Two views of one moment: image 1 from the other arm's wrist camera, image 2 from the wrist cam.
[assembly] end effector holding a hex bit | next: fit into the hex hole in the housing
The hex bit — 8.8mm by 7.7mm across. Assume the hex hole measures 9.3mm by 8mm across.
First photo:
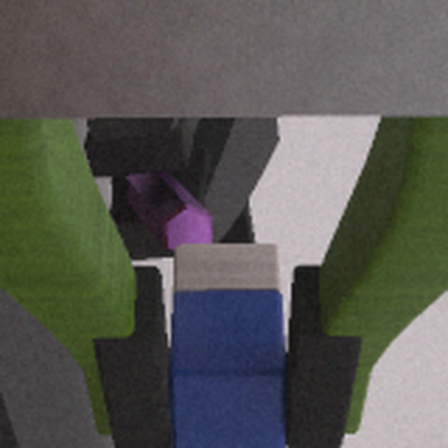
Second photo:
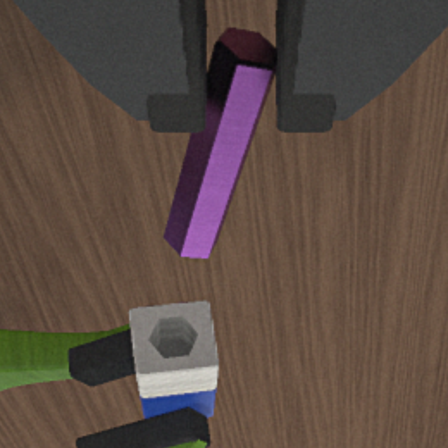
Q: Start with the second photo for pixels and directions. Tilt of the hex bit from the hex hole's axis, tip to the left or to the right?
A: left
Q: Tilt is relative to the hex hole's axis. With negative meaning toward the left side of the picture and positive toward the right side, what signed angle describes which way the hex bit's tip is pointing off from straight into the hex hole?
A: -13°
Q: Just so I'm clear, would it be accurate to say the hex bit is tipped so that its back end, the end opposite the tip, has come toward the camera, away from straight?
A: No
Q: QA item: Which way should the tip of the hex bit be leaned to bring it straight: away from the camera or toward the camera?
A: The tip should be leaned 16° away from the camera.
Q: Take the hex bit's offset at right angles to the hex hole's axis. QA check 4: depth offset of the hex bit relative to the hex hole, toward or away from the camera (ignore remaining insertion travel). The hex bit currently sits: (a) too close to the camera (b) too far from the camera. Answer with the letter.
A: b
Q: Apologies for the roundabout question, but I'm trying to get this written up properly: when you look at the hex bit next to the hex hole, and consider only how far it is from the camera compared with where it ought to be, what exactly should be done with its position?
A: Move it closer to the camera
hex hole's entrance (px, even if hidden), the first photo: [227, 291]
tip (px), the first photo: [188, 233]
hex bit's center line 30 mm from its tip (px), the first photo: [151, 190]
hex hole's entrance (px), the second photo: [173, 337]
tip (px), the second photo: [189, 242]
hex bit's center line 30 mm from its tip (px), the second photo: [243, 66]
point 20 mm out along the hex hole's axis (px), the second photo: [171, 284]
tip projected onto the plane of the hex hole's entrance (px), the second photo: [189, 306]
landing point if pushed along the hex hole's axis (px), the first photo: [185, 314]
